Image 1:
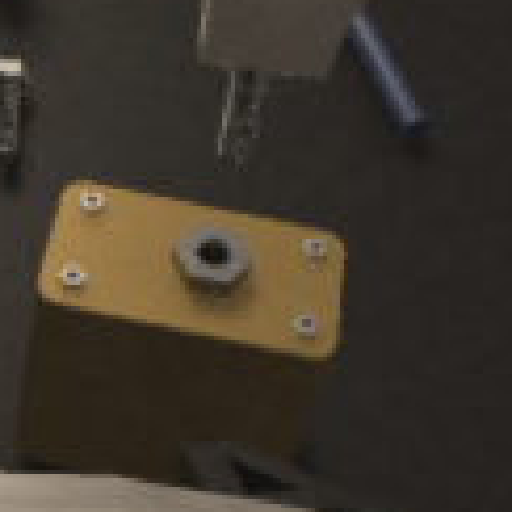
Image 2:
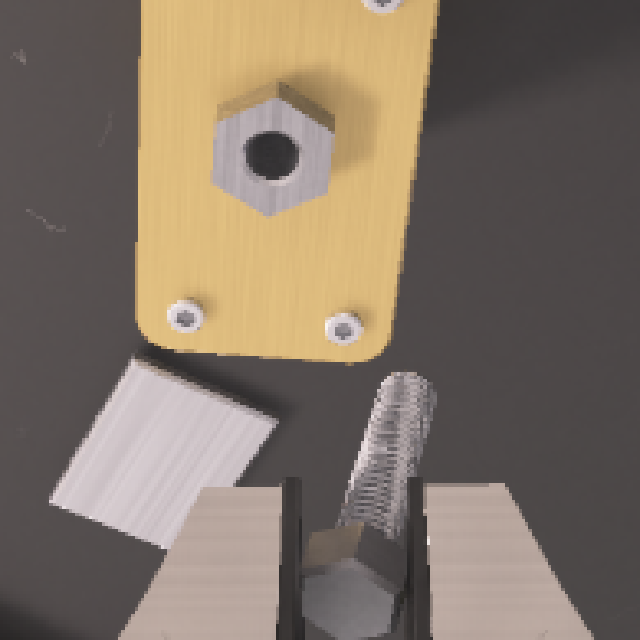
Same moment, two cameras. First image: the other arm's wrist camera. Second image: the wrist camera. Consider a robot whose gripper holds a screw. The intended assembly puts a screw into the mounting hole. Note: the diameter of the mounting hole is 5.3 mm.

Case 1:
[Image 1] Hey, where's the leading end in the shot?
(234, 154)
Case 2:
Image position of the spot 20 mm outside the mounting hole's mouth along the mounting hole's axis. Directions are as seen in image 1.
(235, 166)
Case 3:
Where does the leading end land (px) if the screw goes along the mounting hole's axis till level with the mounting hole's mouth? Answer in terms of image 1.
(194, 309)
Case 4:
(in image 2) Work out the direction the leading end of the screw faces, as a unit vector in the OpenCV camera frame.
[0.20, -0.67, 0.72]
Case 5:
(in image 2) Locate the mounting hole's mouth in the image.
(272, 158)
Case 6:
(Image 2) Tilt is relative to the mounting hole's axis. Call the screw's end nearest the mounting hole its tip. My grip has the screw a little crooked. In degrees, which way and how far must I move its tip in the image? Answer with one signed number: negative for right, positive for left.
12°
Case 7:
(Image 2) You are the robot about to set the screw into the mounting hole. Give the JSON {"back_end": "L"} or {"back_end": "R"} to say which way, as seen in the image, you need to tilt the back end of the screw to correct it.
{"back_end": "R"}
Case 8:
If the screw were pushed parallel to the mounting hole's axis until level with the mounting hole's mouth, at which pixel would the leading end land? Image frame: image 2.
(398, 182)
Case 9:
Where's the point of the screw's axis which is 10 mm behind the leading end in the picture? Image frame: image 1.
(246, 94)
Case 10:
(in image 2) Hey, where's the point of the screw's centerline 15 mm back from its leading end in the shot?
(375, 506)
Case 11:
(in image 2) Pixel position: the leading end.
(408, 393)
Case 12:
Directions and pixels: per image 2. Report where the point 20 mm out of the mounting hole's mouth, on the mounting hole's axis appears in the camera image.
(265, 271)
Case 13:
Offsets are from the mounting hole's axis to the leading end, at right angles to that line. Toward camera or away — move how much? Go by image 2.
2.5 mm toward the camera.
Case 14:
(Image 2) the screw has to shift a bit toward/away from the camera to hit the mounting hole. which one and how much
toward, 2.5 mm
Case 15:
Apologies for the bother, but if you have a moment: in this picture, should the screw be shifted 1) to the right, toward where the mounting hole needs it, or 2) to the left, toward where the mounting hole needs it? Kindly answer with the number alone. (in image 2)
2
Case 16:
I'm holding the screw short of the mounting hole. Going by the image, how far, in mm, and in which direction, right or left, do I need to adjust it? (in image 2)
12.5 mm, left
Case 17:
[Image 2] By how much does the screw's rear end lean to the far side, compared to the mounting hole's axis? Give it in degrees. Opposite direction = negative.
0
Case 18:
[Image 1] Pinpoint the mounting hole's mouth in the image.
(213, 252)
